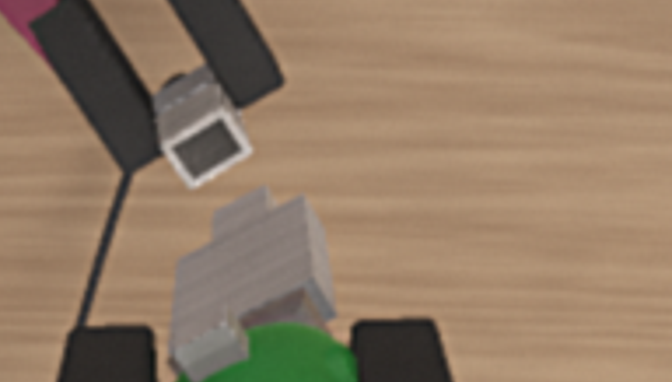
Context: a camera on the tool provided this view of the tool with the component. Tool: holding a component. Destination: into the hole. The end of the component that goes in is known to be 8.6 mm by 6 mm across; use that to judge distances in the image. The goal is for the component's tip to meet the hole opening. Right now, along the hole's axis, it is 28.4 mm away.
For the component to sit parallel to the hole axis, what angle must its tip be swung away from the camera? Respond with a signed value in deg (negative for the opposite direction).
-6
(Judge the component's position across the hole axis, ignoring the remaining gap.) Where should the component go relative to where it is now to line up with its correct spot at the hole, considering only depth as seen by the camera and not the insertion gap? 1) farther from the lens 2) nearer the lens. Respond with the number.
1
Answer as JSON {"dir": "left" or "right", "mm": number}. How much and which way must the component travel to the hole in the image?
{"dir": "left", "mm": 3.6}
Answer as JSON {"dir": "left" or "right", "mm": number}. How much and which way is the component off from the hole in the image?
{"dir": "right", "mm": 3.6}
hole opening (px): [207, 149]
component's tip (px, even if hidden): [249, 213]
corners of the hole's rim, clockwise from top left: [169, 147], [221, 116], [243, 151], [192, 181]
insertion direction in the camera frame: [-0.15, -0.52, 0.84]
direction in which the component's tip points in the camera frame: [-0.03, -0.46, 0.89]
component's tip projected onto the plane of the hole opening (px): [227, 137]
